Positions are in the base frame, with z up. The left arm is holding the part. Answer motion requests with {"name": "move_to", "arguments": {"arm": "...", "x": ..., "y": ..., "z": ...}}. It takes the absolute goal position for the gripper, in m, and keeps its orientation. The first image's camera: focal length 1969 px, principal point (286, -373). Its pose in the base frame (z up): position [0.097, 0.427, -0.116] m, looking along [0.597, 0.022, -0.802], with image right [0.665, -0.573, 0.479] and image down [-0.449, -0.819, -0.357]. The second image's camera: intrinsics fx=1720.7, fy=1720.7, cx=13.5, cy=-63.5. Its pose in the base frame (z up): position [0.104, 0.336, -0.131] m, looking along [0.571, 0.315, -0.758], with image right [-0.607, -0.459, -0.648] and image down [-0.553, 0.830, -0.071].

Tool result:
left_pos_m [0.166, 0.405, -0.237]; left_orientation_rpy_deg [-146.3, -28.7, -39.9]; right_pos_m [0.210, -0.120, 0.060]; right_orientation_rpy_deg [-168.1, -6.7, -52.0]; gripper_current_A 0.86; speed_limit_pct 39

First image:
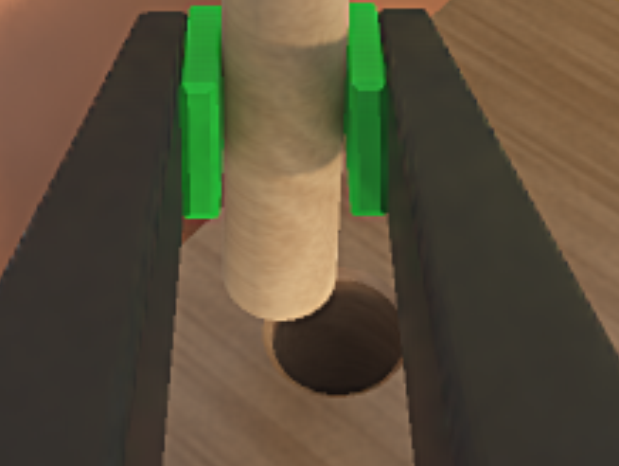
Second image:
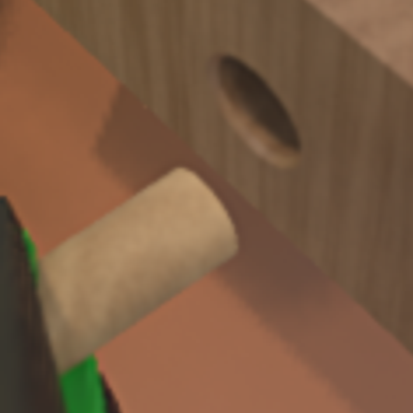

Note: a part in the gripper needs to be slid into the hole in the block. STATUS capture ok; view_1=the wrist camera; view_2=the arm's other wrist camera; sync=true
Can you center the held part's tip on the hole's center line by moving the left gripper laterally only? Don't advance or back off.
{"name": "move_to", "arguments": {"arm": "left", "x": 0.170, "y": 0.403, "z": -0.235}}
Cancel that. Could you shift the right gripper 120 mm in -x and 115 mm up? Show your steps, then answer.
Now at [0.210, -0.120, 0.060]
Move by [-0.120, 0.000, 0.115]
x: 0.210 - 0.120 = 0.090
y: -0.120 + 0.000 = -0.120
z: 0.060 + 0.115 = 0.175
Final answer: {"name": "move_to", "arguments": {"arm": "right", "x": 0.090, "y": -0.120, "z": 0.175}}
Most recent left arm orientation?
[-146.3, -28.7, -39.9]
